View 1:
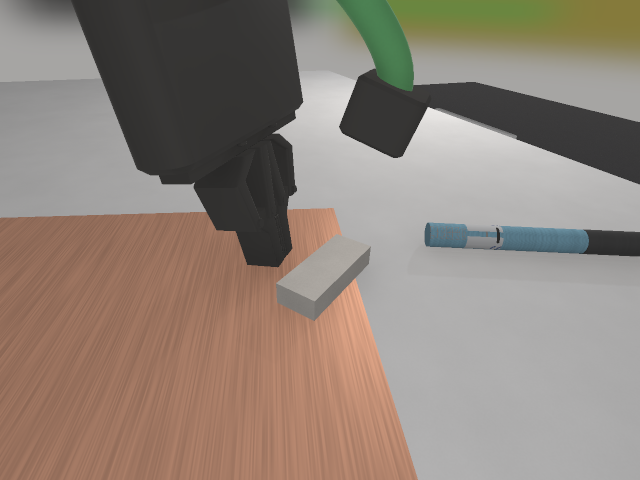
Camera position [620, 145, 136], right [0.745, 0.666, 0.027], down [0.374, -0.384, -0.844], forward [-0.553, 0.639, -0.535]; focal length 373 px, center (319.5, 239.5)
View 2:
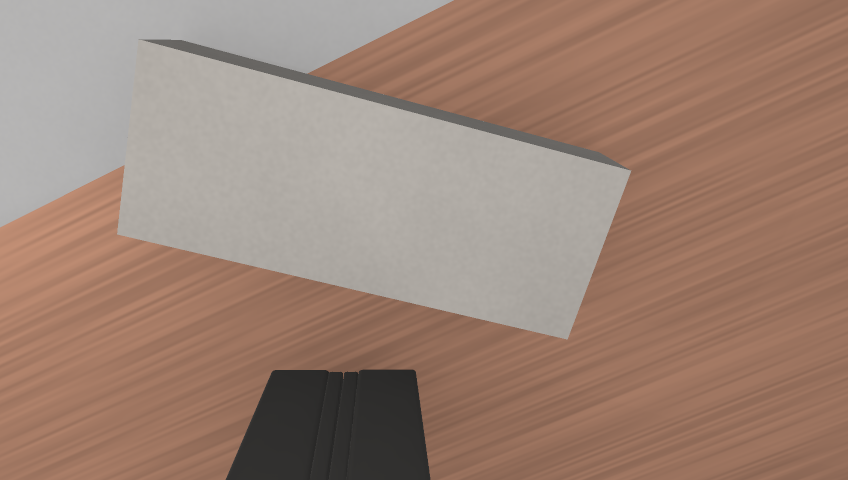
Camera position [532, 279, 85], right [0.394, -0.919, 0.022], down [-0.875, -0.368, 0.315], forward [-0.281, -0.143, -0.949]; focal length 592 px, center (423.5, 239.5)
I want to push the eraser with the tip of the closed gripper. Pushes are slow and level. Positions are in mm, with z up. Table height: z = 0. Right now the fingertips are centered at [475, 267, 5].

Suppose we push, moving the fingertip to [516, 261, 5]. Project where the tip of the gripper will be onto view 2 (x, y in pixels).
[487, 207]

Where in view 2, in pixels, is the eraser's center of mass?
[375, 190]

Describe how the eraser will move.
It slides, and turns counterclockwise by about 25° (seen from above).
